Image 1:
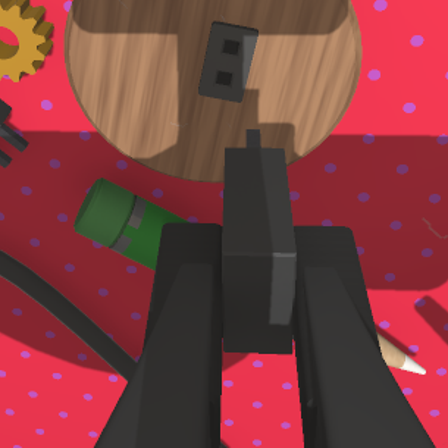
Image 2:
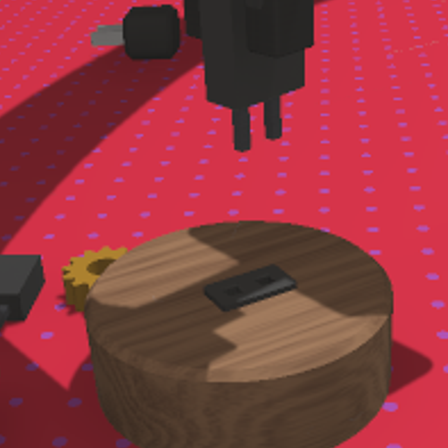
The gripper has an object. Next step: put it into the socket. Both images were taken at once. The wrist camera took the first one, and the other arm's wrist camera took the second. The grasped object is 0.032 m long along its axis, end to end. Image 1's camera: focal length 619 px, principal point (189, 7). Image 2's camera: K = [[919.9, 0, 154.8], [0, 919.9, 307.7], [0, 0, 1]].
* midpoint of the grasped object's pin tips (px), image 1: (252, 154)
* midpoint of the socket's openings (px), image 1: (227, 64)
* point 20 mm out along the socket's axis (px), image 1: (225, 112)
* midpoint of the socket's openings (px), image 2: (249, 284)
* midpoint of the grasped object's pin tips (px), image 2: (258, 143)
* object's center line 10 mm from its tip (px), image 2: (255, 93)
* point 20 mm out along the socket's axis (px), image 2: (244, 201)
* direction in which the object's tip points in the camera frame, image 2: [0.10, 0.85, 0.51]
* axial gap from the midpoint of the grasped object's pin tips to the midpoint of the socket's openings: 33.9 mm
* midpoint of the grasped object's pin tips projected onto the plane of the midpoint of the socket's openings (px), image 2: (265, 292)
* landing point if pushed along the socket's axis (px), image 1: (249, 63)
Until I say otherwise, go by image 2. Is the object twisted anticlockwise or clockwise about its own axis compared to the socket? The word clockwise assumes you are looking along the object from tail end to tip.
anticlockwise
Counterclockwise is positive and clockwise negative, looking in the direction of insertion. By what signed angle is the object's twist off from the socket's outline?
+12°
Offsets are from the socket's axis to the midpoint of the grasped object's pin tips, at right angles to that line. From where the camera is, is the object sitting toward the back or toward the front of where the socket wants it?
front
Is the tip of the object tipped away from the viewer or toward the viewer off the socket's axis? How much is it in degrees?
0 deg
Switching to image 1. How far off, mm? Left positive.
-4.9 mm
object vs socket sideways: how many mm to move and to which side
4.9 mm, left
